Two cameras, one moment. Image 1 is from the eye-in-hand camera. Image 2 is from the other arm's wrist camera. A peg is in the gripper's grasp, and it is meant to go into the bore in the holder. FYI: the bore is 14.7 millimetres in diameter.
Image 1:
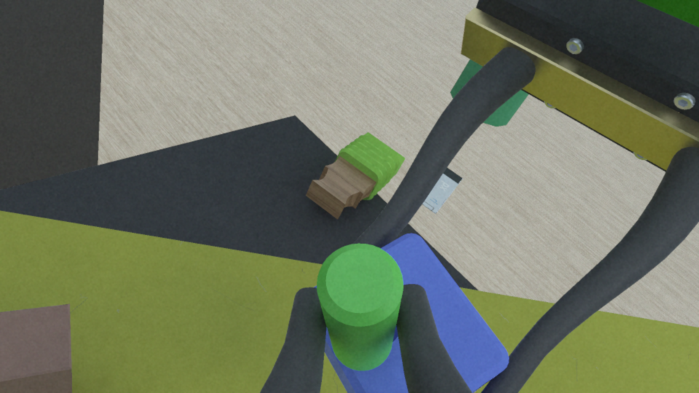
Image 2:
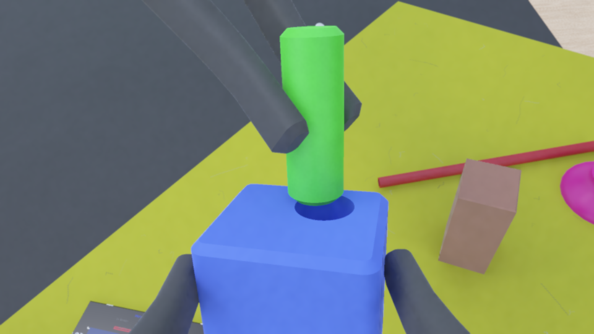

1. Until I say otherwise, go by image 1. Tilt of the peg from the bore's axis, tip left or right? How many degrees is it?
0°
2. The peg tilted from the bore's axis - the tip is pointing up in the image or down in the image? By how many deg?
0°
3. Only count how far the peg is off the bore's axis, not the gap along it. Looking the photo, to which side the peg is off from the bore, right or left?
Left
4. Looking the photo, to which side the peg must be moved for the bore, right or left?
Right
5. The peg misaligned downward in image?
Yes
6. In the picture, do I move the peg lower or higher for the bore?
Move it higher in the picture.
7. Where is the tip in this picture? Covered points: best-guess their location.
(361, 340)
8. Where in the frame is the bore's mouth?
(372, 318)
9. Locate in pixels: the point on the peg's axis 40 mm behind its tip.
(359, 282)
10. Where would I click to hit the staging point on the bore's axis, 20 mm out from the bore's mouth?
(373, 291)
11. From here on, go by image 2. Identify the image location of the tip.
(315, 196)
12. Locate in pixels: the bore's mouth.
(324, 206)
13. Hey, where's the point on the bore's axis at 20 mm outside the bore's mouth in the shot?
(323, 127)
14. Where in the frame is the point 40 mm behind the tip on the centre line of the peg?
(311, 33)
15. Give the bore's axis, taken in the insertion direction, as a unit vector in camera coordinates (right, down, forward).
[0.04, 0.93, 0.36]
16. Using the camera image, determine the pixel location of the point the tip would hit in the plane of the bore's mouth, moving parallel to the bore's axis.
(315, 196)
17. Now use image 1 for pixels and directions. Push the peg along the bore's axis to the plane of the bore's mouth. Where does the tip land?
(361, 340)
